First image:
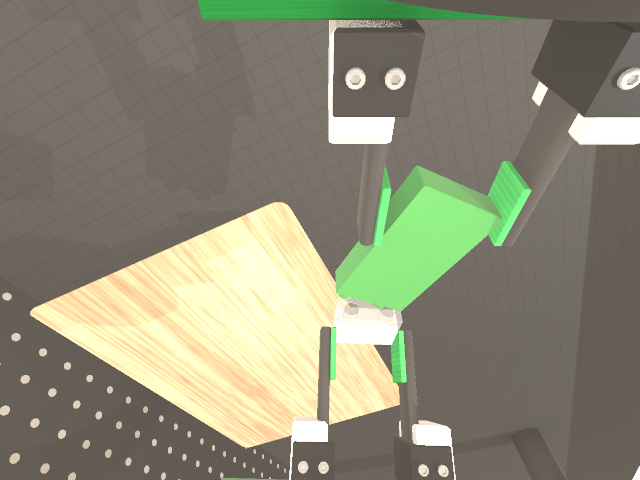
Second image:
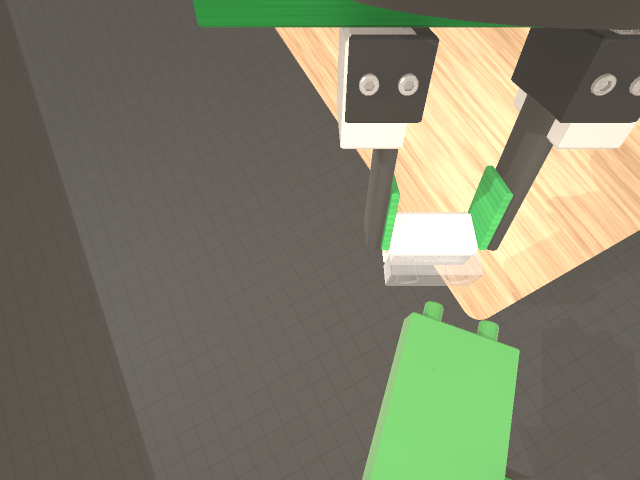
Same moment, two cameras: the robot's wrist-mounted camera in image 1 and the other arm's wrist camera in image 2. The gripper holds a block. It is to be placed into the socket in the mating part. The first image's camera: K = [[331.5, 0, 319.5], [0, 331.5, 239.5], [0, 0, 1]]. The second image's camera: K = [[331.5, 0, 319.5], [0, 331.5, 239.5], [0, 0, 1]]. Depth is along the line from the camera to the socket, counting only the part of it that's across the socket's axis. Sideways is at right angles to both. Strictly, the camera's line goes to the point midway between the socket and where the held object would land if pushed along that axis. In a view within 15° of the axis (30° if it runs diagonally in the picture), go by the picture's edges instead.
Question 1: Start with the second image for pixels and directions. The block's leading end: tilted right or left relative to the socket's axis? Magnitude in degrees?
19° right
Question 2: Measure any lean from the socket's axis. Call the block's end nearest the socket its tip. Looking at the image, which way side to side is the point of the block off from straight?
Right
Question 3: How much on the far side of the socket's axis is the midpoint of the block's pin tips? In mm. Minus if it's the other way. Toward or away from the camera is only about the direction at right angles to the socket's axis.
-0.7
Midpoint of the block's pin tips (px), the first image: (360, 299)
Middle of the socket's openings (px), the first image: (369, 308)
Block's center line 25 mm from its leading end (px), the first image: (392, 266)
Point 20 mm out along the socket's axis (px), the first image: (377, 283)
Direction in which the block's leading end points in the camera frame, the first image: [-0.41, 0.64, 0.65]
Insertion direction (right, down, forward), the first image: [-0.07, 0.70, 0.71]
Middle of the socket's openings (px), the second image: (432, 280)
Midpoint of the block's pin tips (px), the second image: (461, 313)
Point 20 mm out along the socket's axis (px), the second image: (441, 341)
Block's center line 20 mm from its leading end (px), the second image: (449, 378)
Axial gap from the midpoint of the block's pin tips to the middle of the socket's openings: 11.8 mm
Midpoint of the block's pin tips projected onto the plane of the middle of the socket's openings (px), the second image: (455, 277)
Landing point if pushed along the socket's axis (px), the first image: (356, 314)
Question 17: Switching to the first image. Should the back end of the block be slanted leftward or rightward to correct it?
It should be slanted leftward.
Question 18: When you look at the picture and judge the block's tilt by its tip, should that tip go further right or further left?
The tip should go further right.
